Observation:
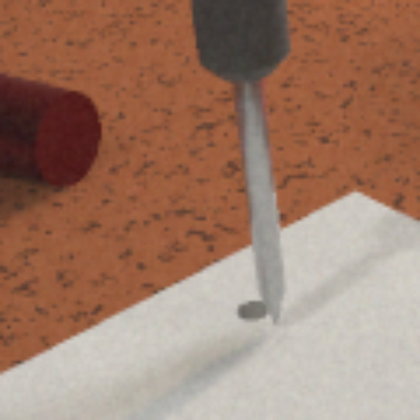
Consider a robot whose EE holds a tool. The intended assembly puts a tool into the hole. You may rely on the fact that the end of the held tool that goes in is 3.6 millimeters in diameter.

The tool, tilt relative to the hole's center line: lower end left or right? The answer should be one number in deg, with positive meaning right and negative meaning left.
1
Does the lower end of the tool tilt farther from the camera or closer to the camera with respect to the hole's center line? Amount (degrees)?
2° closer
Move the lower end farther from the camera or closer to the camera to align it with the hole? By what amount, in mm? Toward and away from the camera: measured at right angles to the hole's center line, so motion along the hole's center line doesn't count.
4.6 mm farther
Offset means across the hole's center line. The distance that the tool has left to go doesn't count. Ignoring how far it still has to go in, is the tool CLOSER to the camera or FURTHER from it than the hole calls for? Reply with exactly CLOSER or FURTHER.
CLOSER
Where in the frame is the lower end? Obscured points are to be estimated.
(275, 323)
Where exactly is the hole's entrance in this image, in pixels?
(253, 310)
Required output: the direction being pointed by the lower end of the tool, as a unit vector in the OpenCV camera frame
[0.11, 0.78, 0.61]
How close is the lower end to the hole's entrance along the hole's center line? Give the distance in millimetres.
0.7 mm
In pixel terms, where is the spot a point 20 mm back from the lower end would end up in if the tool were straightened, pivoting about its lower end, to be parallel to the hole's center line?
(263, 186)
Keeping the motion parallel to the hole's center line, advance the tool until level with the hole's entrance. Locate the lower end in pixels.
(276, 328)
